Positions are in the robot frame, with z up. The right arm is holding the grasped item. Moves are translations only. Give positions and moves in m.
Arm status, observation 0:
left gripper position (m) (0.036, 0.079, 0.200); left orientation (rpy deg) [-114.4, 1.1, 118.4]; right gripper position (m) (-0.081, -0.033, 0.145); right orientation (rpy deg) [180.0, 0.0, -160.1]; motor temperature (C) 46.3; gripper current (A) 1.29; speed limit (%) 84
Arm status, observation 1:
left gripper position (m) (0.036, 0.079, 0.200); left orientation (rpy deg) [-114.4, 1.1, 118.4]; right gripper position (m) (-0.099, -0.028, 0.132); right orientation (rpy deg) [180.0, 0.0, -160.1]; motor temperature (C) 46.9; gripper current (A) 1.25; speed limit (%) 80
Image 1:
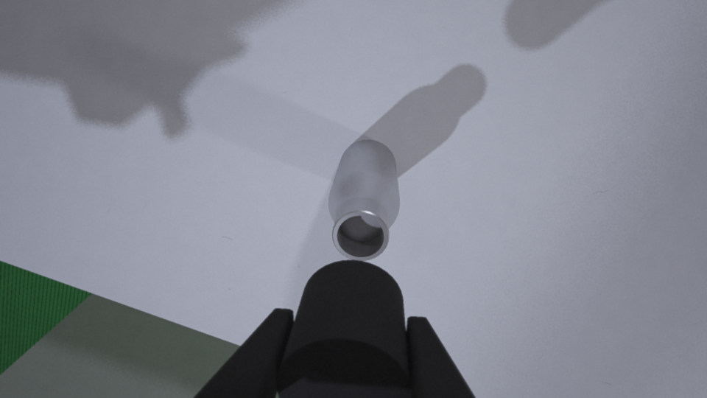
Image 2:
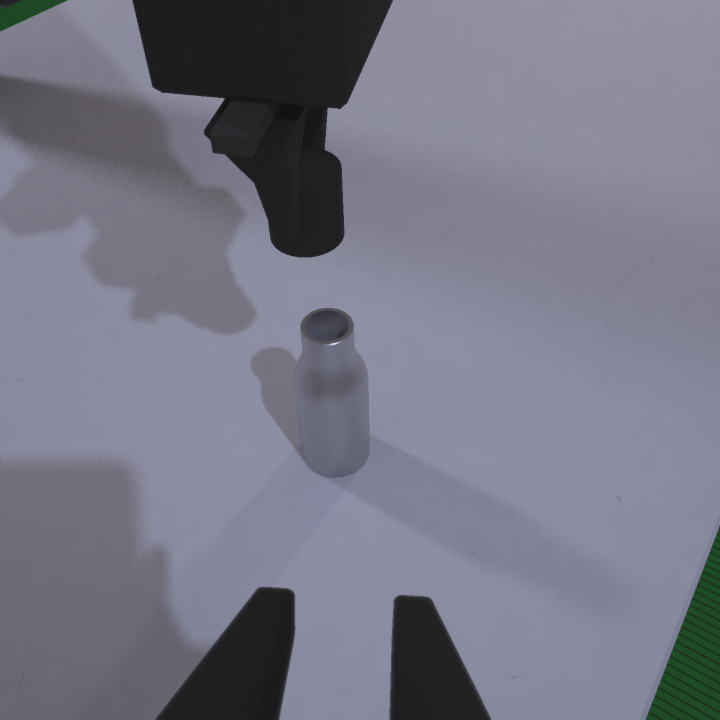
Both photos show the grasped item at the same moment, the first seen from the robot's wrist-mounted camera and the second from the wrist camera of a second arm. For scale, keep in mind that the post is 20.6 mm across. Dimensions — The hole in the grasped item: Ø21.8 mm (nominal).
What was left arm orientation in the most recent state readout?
[-114.4, 1.1, 118.4]
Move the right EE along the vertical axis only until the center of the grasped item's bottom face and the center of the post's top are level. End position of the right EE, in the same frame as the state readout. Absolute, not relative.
(-0.099, -0.028, 0.090)
